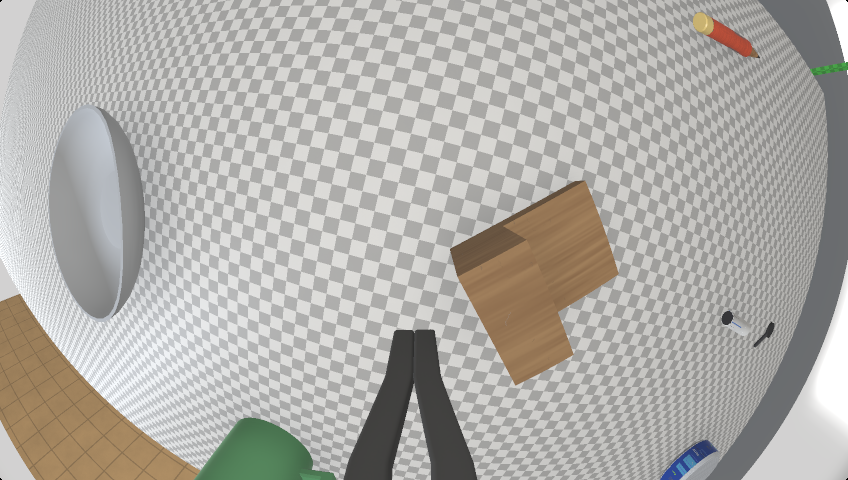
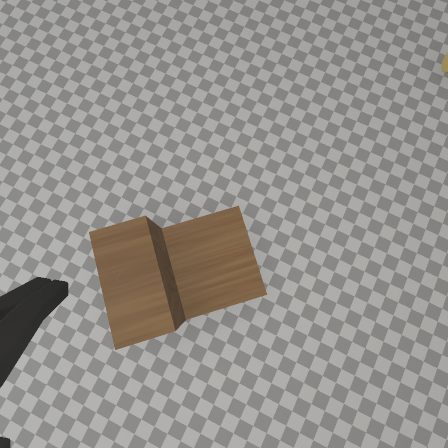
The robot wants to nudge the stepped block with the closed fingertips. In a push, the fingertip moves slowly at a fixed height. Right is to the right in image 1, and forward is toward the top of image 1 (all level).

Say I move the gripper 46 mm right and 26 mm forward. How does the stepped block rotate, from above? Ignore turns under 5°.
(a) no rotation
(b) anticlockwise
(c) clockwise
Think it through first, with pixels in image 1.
The push goes from [414, 335] to [519, 282].
In image 1, it goes mostly right.
The center of mass is at [526, 282]. Projected to the push's height, it's at [538, 295].
The push's line passes above the center of mass.
Pushing right, above the center of mass, turns it clockwise.
Answer: c
